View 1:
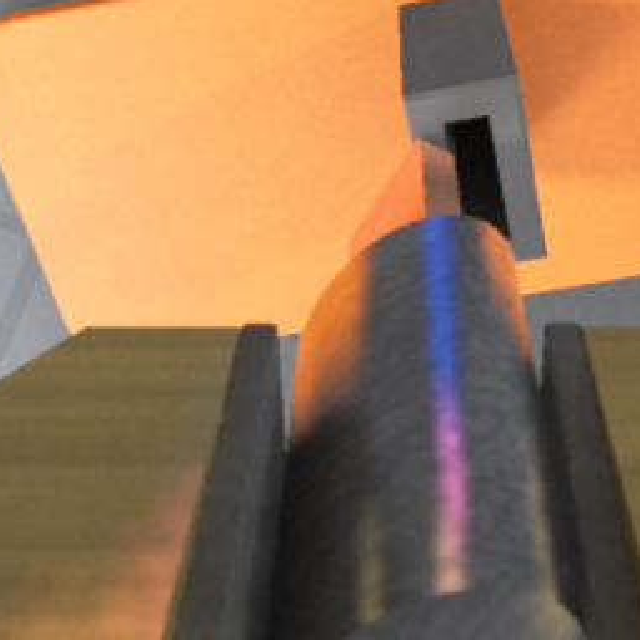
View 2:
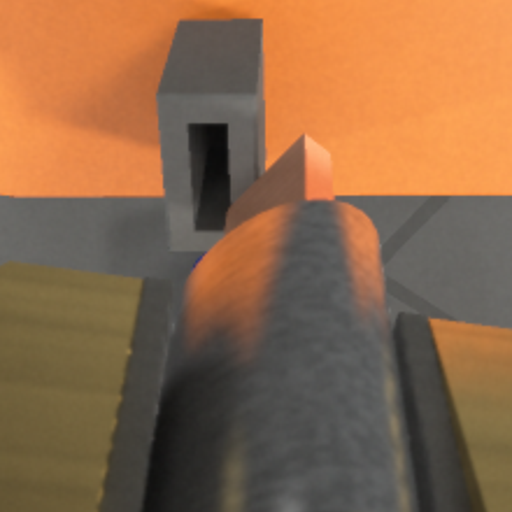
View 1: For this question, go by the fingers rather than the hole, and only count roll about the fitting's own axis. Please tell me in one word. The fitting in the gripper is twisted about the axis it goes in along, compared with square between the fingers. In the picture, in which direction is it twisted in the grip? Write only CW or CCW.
CW

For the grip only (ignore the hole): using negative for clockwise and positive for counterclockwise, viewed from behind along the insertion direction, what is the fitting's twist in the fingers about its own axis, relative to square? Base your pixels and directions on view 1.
-31°

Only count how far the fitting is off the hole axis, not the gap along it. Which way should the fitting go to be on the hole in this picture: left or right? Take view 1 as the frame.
right

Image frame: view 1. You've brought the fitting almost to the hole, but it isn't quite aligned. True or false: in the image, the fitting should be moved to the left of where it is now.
False

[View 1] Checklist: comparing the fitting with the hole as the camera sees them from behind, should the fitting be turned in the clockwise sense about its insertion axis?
No

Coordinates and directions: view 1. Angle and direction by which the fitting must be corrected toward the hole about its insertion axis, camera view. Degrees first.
42° counterclockwise

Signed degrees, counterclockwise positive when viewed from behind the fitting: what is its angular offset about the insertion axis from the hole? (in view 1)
-42
